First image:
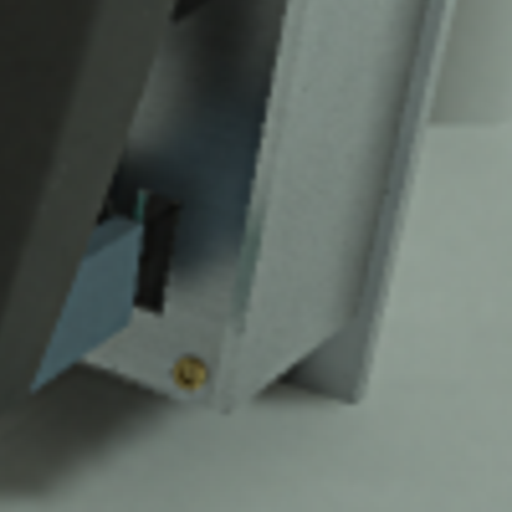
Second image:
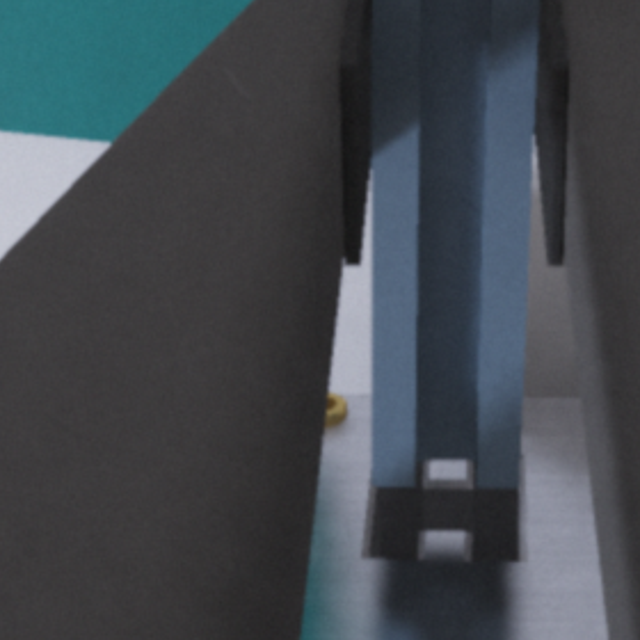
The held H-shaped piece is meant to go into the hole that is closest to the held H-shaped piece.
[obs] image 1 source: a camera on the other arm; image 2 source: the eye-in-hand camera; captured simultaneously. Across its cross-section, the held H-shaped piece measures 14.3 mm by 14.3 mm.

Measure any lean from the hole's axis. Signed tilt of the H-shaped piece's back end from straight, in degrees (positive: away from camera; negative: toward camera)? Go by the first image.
+1.9°

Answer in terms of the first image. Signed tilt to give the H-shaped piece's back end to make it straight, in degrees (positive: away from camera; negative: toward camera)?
-1.9°
